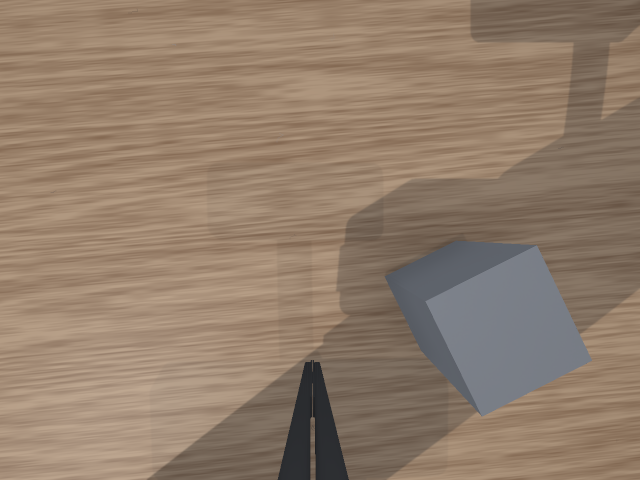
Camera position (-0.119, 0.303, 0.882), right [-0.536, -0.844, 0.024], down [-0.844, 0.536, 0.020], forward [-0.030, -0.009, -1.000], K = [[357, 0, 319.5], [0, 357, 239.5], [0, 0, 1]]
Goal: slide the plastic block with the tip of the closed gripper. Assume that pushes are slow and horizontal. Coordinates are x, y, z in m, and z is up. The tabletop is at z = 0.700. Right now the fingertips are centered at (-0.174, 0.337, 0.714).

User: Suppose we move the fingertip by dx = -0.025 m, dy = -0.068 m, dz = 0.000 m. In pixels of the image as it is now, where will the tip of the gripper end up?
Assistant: (460, 337)

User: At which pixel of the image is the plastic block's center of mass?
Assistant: (466, 309)

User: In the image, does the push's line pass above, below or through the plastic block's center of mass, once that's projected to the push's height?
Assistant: Below it

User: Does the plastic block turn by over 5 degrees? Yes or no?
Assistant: Yes
